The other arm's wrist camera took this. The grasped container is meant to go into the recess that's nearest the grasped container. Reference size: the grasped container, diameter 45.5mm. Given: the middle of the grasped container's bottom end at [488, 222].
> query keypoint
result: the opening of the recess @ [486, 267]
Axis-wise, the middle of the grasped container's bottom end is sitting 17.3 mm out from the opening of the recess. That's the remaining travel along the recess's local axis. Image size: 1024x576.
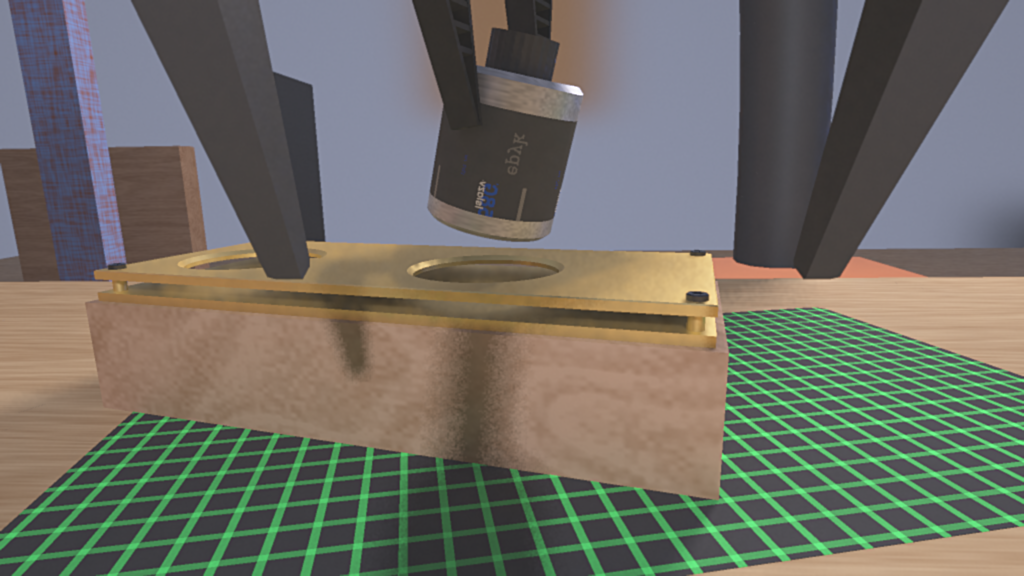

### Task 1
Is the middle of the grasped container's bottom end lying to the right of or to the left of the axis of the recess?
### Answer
right
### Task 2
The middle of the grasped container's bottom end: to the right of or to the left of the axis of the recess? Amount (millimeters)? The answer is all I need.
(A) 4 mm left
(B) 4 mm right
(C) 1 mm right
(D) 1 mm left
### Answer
C
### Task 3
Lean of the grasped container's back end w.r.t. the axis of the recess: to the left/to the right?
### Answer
right
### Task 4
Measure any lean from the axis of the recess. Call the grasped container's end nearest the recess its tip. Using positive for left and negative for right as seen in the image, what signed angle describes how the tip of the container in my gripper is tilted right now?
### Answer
12°
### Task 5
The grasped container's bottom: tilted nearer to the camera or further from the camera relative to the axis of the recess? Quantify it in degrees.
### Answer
further, 9°
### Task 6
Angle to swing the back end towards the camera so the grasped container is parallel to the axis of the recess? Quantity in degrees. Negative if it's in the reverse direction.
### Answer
-9
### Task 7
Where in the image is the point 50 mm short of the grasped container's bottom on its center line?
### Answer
[517, 79]
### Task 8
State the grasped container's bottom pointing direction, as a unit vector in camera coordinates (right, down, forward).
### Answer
[-0.20, 0.92, 0.34]
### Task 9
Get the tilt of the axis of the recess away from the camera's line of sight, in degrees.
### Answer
80°
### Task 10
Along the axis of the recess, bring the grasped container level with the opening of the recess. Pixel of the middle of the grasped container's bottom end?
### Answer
[489, 269]
